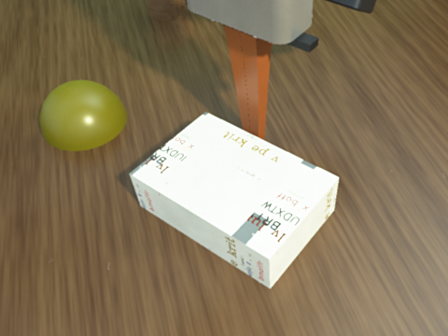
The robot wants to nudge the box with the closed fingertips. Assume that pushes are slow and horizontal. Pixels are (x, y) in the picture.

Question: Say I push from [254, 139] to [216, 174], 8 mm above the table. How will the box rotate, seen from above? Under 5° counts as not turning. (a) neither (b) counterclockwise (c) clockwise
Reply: b
